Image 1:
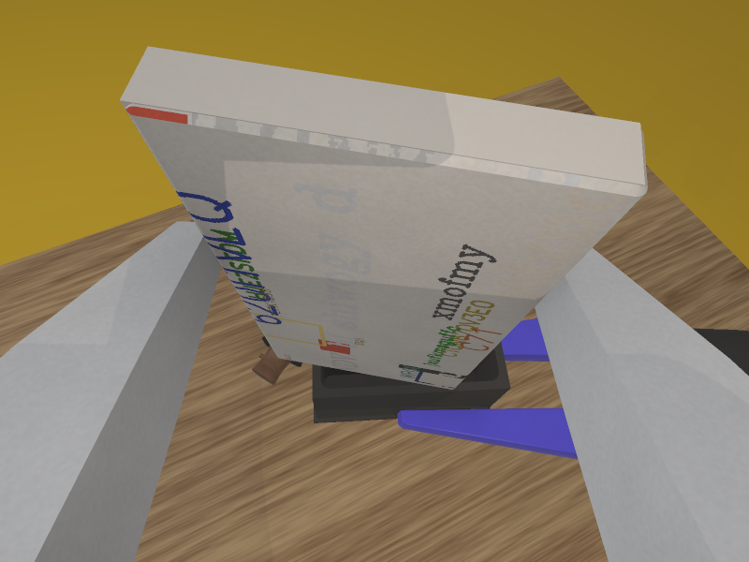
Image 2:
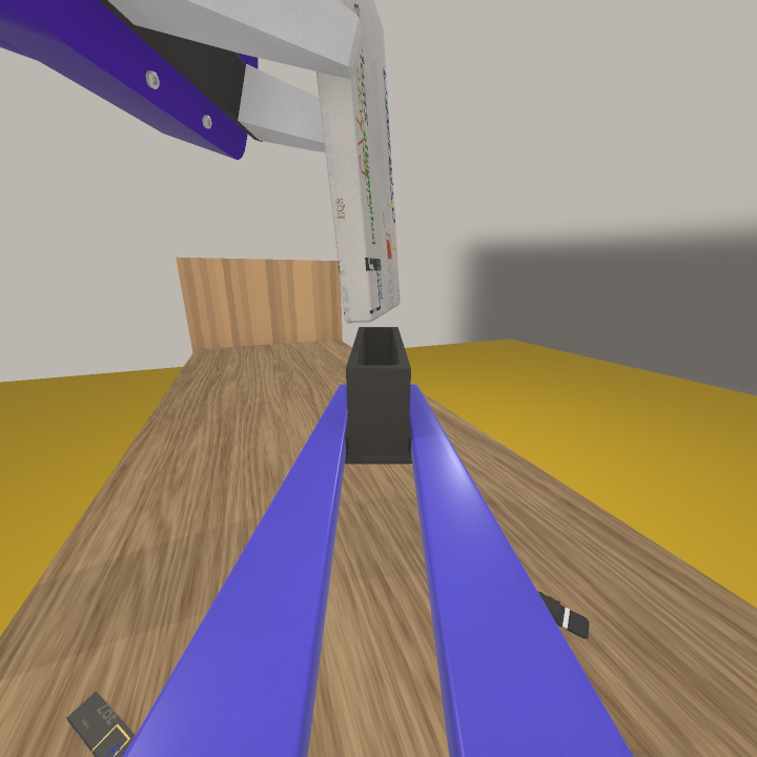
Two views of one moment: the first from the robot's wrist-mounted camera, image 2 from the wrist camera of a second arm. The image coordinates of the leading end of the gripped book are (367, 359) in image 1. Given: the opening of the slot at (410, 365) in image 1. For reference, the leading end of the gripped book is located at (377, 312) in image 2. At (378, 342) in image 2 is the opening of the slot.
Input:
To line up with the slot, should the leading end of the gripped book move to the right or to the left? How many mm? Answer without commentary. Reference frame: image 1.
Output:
16 mm right
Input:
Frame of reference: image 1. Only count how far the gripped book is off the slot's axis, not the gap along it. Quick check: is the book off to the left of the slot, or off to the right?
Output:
It's off to the left.
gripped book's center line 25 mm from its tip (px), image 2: (373, 257)
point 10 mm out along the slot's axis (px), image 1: (413, 356)
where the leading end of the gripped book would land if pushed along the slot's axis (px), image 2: (377, 334)
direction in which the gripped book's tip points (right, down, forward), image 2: [0.08, 0.95, 0.31]
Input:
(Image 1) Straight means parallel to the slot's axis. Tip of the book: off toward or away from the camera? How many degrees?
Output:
Away, 5°
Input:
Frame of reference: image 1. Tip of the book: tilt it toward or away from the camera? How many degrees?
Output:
Toward, 5°
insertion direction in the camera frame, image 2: [0.00, 0.94, 0.33]
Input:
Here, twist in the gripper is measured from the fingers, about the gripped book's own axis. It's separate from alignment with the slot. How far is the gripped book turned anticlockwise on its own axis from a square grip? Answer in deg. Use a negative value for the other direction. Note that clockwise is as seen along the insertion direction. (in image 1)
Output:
-9
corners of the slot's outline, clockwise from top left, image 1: (320, 350), (493, 343), (500, 380), (320, 389)
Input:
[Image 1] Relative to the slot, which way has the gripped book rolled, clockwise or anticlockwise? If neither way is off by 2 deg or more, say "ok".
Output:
clockwise
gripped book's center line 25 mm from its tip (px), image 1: (369, 339)
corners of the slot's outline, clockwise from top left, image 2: (364, 328), (392, 328), (400, 365), (356, 365)
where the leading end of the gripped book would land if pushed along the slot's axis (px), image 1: (366, 368)
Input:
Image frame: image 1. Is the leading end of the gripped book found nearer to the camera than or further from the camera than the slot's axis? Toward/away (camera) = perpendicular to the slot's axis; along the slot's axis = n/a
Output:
nearer
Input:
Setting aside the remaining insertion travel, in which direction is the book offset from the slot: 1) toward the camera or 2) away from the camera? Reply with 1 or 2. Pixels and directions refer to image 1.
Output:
1
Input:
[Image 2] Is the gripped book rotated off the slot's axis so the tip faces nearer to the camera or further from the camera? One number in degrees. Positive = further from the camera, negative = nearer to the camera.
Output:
-2
